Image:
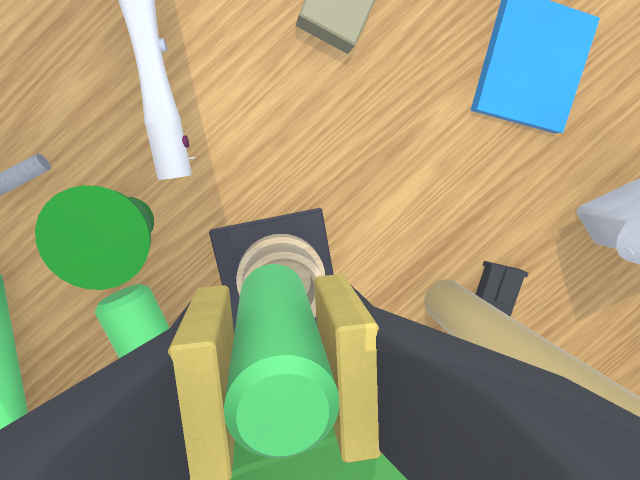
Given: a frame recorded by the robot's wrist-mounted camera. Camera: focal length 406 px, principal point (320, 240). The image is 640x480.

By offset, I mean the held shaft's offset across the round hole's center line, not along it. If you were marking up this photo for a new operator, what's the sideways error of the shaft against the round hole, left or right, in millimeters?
Left, 3.2 mm

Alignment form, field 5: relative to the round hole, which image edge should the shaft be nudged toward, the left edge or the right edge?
Right edge

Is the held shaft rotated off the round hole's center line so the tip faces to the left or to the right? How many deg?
0°

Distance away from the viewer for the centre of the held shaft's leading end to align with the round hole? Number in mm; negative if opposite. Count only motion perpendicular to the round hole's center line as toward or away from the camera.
4.0

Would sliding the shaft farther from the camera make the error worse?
No
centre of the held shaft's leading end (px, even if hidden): (272, 292)
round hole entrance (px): (283, 293)
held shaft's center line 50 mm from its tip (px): (281, 391)
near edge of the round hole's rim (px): (280, 263)
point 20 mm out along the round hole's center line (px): (287, 318)
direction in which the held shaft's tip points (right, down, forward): [-0.14, -0.21, 0.97]
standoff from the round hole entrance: 9.3 mm
